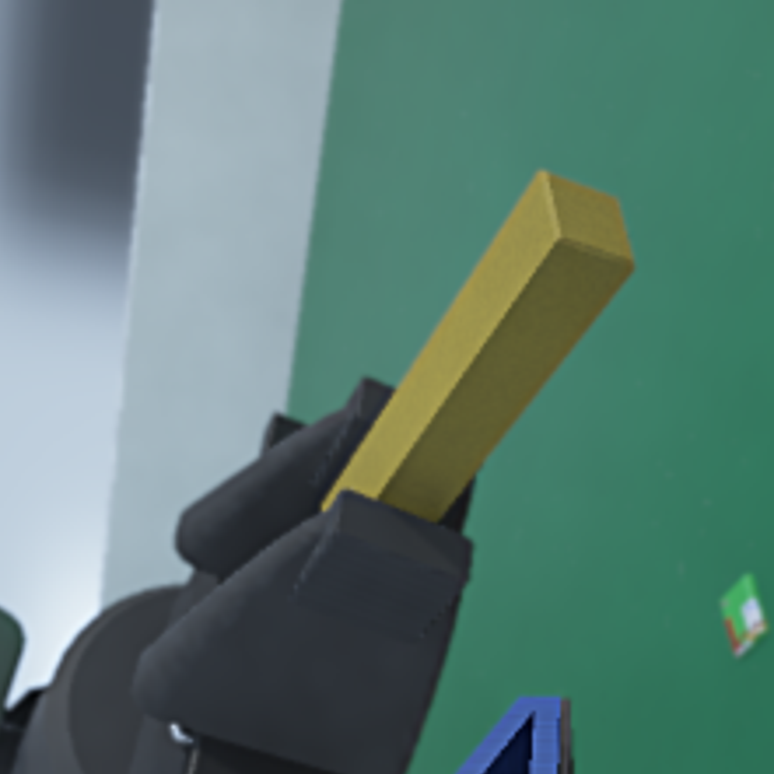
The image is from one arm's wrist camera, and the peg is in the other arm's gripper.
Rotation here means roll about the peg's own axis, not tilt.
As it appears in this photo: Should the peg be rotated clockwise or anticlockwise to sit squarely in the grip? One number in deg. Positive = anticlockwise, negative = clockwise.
-15

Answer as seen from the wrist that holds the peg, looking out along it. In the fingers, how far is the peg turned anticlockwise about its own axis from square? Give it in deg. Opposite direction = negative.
-15

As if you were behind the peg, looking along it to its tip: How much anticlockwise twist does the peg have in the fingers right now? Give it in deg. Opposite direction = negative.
-15

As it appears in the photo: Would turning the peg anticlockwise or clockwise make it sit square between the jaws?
Clockwise
